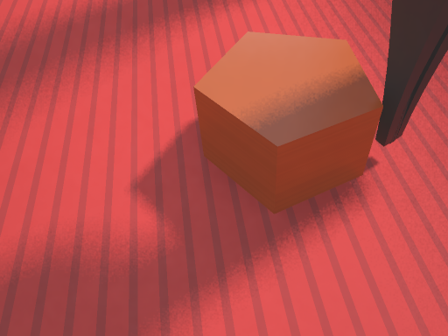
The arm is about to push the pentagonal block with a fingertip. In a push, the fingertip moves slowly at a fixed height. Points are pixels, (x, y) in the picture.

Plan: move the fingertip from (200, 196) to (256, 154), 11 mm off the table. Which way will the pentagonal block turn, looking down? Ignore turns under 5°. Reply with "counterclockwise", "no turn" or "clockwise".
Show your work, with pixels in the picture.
In the picture, it goes mostly right.
The center of mass is at (286, 114). Projected to the push's height, it's at (285, 129).
The push's line passes through the center of mass.
Pushing right, through the center of mass, slides it with almost no turn.
Answer: no turn
